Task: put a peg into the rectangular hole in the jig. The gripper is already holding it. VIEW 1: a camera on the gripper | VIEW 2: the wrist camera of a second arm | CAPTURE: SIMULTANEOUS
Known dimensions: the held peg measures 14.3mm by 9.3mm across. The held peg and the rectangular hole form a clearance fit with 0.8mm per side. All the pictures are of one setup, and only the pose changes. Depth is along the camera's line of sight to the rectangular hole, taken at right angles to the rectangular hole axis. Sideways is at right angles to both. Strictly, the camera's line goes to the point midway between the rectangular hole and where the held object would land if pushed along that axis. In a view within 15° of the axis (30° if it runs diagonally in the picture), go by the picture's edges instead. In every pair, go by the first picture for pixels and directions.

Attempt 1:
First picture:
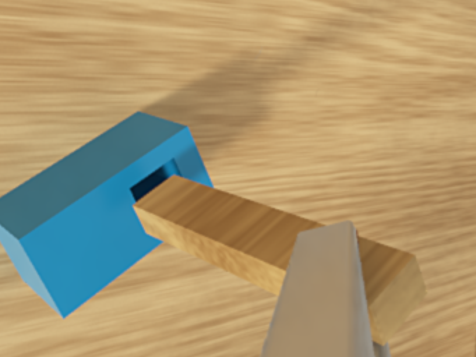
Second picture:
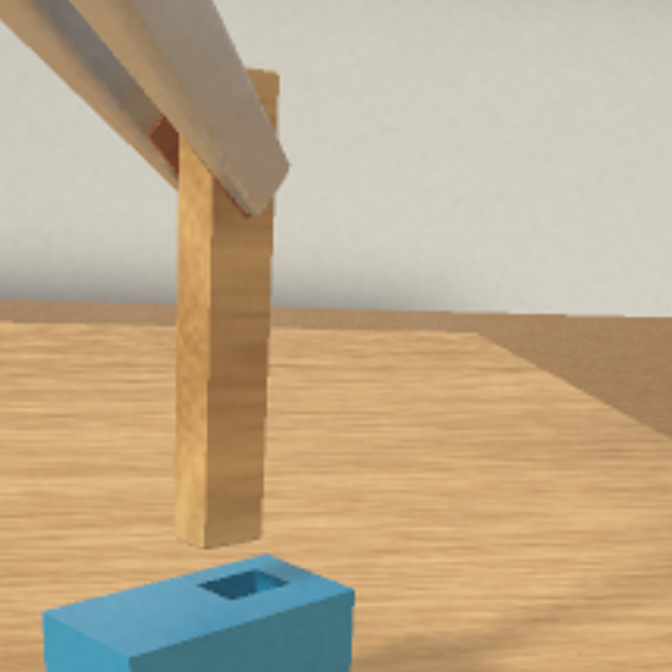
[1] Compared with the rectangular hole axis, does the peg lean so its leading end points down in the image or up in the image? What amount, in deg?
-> 2° down
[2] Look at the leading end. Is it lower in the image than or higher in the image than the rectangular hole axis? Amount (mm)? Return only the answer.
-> 3.7 mm lower
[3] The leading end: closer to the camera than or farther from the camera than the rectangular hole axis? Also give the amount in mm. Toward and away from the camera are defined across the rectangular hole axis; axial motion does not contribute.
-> 4.4 mm closer
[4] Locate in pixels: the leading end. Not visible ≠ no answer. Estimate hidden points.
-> (159, 203)
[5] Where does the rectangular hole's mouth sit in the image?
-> (159, 187)
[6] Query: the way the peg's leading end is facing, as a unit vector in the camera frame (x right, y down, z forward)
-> [-0.67, -0.05, 0.74]

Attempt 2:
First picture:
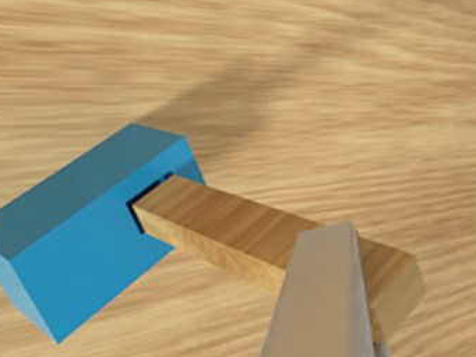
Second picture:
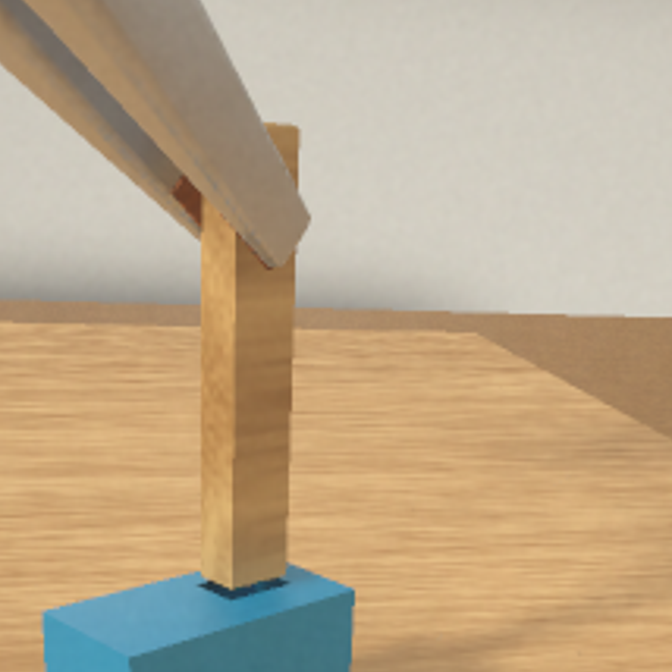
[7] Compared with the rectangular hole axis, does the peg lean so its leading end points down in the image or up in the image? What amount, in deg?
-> 0°
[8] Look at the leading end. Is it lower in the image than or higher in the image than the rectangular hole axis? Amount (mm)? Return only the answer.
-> 0.0 mm
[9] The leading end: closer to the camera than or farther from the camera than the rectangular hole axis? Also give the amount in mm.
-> 0.0 mm
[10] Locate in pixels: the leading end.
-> (159, 203)
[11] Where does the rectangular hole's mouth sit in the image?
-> (156, 201)
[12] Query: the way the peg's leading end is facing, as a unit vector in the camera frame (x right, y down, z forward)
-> [-0.67, -0.05, 0.74]

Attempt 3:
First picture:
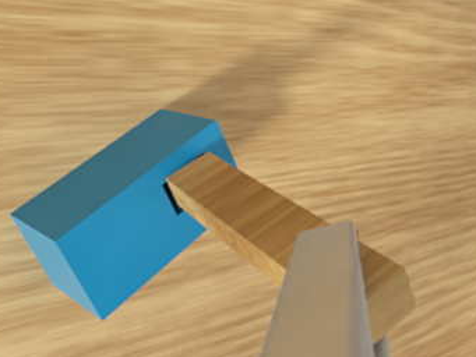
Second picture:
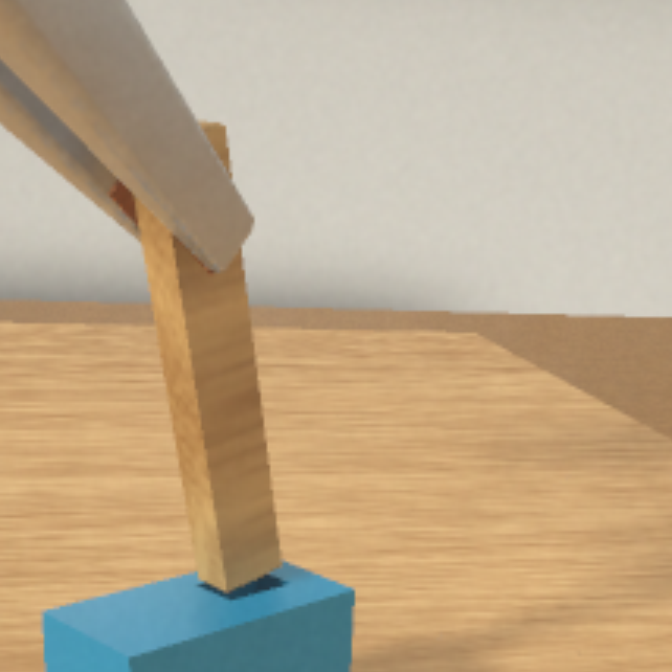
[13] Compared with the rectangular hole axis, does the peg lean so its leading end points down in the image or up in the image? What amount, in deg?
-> 8° up
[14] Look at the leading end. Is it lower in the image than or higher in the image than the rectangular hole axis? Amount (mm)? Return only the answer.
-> 1.8 mm higher
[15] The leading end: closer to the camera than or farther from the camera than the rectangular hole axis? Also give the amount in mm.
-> 1.0 mm closer
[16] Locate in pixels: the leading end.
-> (192, 177)
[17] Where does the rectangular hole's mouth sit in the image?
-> (190, 183)
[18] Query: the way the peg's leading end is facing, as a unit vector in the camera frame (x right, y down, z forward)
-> [-0.54, -0.13, 0.83]

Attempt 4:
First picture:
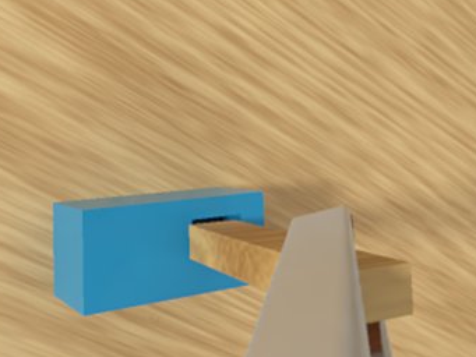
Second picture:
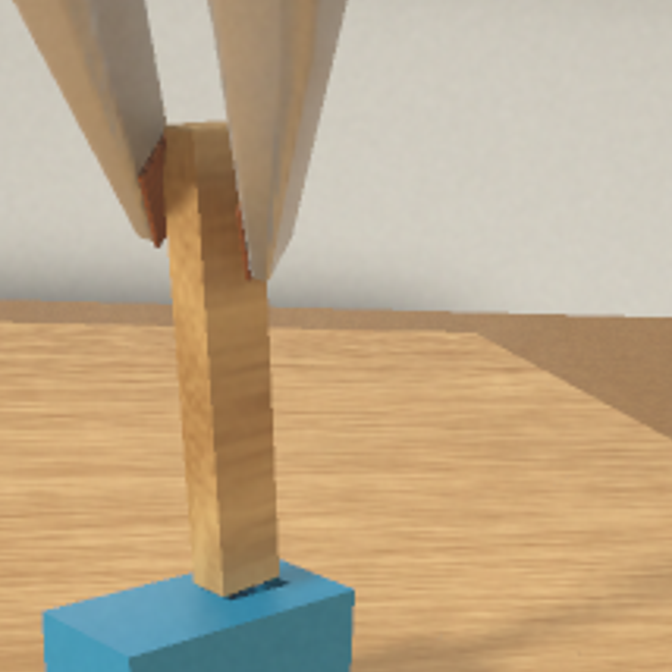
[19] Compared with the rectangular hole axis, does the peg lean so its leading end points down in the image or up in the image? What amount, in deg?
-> 2° up
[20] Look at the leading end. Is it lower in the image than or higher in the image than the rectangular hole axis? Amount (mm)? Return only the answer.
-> 1.1 mm lower
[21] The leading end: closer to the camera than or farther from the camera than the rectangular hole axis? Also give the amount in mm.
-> 2.0 mm closer
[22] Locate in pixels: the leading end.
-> (212, 238)
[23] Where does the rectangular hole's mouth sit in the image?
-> (217, 235)
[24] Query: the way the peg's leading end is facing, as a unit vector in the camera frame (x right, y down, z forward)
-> [-0.47, 0.12, 0.88]

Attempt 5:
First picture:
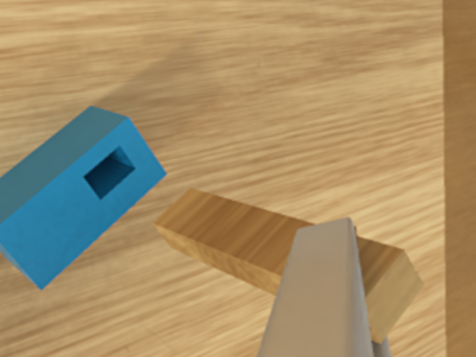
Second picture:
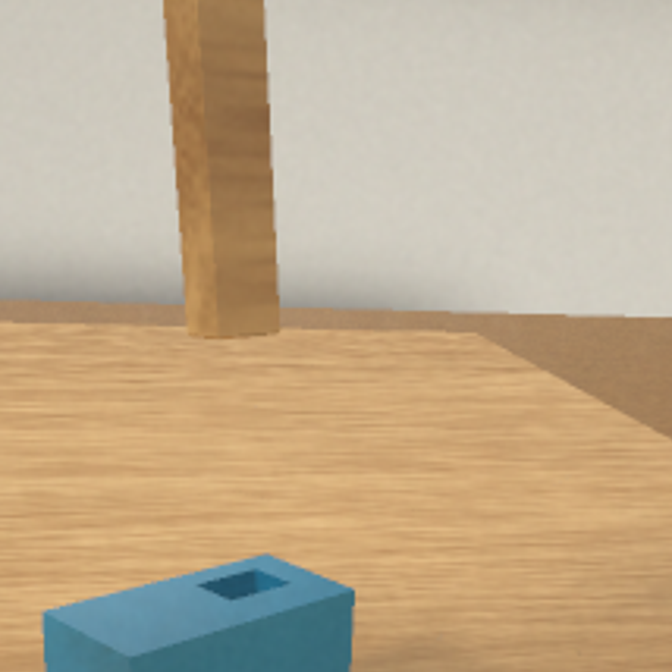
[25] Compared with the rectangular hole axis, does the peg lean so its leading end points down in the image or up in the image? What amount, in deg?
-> 3° down
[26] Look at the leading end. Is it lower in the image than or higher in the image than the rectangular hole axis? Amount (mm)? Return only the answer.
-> 3.2 mm lower
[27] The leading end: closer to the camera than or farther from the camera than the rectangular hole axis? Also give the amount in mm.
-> 1.3 mm closer
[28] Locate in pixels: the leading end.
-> (179, 217)
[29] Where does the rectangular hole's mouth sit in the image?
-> (110, 172)
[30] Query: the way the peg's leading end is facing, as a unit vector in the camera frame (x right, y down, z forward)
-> [-0.60, 0.02, 0.80]

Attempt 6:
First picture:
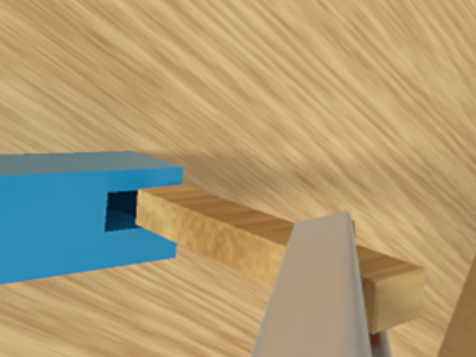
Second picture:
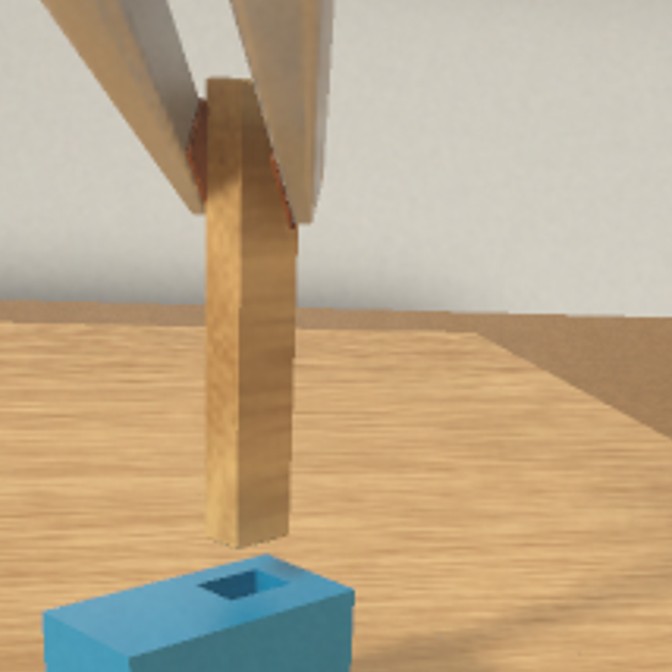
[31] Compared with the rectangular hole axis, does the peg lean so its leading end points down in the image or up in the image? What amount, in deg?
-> 0°
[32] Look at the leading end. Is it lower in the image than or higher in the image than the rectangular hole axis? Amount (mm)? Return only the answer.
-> 4.4 mm higher
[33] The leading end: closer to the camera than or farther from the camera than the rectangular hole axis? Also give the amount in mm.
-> 1.9 mm farther
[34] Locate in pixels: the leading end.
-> (159, 203)
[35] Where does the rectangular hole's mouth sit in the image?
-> (132, 209)
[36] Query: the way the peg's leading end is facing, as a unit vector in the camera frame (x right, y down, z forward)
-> [-0.67, -0.05, 0.74]
